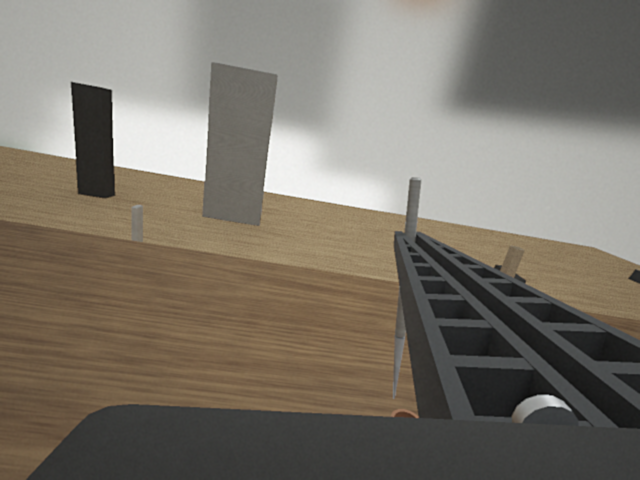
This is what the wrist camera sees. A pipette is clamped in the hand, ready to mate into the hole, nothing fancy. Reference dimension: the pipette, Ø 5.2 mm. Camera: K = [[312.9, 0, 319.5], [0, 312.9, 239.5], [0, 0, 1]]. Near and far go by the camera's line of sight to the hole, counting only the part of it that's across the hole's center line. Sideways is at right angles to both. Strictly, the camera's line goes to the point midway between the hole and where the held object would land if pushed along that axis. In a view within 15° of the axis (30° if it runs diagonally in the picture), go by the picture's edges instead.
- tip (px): (393, 398)
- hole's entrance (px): (406, 421)
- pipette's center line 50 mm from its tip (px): (402, 314)
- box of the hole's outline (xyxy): [393, 411, 419, 432]
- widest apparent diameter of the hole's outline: 28 px
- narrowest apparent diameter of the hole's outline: 18 px
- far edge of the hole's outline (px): (408, 412)
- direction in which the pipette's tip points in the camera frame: [-0.02, 0.96, 0.27]
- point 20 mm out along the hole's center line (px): (414, 389)
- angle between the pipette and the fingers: 90 degrees
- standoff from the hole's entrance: 5.4 mm
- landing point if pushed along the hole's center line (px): (392, 406)

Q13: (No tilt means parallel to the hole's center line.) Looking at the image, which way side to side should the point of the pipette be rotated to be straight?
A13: Left

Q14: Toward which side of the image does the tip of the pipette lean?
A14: Right

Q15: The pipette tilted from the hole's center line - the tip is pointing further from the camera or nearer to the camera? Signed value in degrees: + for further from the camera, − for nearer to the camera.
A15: 2

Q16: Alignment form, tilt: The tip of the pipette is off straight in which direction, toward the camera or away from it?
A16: The tip is off straight by 2° away from the camera.

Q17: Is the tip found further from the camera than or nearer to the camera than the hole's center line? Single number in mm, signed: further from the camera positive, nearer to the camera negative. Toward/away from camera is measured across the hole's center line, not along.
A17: 6.6

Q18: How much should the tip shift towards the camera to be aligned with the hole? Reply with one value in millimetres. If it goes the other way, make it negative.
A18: 6.6

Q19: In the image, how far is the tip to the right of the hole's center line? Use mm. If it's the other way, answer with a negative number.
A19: -8.8
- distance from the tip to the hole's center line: 11.0 mm
